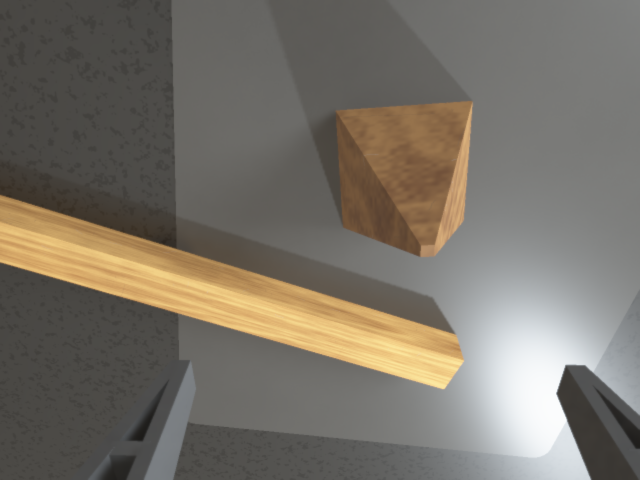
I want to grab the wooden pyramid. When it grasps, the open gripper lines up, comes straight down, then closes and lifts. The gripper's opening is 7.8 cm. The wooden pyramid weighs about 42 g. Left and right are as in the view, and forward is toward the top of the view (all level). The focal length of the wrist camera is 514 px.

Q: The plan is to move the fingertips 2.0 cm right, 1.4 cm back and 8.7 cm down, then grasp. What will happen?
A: It's held firmly, and lifts cleanly.

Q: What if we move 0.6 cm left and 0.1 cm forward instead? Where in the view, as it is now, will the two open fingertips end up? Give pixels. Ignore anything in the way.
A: (162, 371) and (530, 376)

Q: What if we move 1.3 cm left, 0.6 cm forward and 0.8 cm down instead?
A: (140, 326) and (494, 330)

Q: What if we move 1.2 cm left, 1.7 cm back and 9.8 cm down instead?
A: (227, 220) and (425, 221)

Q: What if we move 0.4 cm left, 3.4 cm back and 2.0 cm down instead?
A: (212, 409) and (490, 413)

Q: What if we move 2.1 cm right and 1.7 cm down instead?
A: (294, 324) and (620, 327)

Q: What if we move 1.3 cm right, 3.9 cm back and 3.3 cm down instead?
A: (276, 387) and (531, 390)
